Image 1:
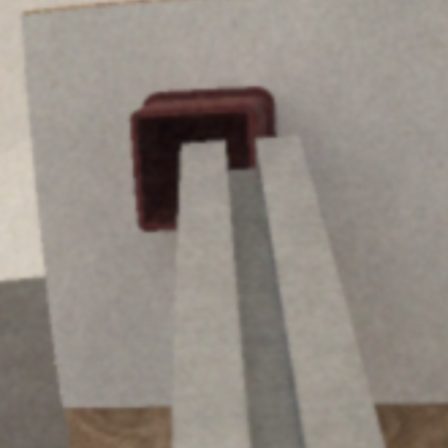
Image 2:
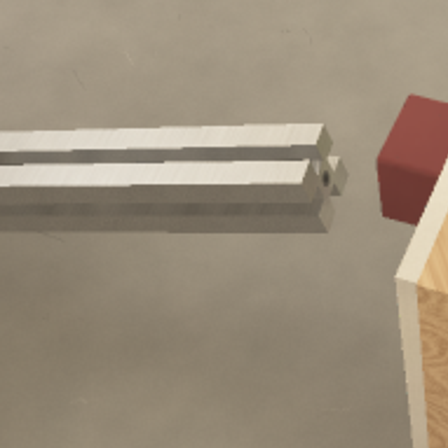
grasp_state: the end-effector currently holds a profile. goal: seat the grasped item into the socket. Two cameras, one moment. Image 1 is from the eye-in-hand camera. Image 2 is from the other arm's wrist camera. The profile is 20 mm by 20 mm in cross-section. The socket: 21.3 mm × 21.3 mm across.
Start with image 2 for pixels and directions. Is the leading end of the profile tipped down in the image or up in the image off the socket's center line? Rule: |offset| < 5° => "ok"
Up
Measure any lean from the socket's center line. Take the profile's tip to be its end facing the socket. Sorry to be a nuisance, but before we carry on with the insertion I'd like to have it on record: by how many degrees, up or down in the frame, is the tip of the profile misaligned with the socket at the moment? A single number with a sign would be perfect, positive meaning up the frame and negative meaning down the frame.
+14°
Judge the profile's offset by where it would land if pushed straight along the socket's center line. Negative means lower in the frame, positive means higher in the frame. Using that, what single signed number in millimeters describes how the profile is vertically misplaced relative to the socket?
-10 mm
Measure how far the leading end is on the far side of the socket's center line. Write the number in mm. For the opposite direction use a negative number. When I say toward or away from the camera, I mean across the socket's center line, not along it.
-4
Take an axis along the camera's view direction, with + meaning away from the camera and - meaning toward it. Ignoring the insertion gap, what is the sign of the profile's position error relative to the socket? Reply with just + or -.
-
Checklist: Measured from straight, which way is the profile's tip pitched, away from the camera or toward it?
The tip is pitched 7° toward the camera.
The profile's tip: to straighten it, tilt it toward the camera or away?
Away, by 7°.
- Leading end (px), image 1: (243,192)
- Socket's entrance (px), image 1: (194,169)
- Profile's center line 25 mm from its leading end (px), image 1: (250,257)
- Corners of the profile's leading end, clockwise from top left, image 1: (181,144), (298,136), (301,239), (191,247)
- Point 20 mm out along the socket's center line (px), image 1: (176,186)
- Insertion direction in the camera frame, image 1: [0.03, -0.41, 0.91]
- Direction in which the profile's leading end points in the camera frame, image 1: [-0.11, -0.61, 0.79]
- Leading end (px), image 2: (326,178)
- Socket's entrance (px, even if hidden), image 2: (395,155)
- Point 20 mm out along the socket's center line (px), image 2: (323,137)
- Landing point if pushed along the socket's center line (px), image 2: (381,193)
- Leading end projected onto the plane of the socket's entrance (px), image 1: (251,179)
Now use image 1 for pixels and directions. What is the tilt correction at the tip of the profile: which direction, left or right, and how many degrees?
Right, 8°
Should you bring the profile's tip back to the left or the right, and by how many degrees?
The right, 8°
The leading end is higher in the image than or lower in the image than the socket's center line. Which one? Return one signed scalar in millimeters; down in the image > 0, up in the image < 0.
2
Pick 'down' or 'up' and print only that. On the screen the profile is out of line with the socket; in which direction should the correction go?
up
